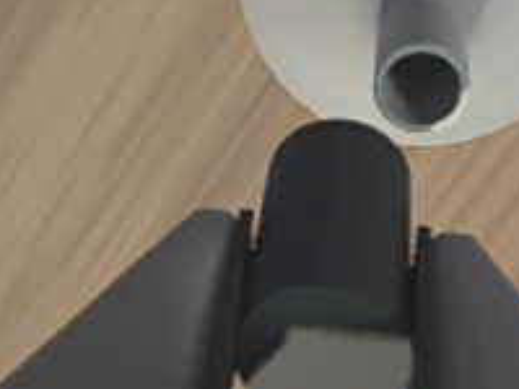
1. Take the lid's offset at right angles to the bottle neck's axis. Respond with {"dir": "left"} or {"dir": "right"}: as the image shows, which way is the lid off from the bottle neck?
{"dir": "left"}
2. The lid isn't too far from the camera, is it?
Yes, it is.
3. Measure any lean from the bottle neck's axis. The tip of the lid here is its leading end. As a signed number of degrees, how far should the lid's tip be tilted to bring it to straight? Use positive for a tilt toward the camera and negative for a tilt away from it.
-5°
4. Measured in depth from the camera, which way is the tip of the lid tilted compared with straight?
Toward the camera
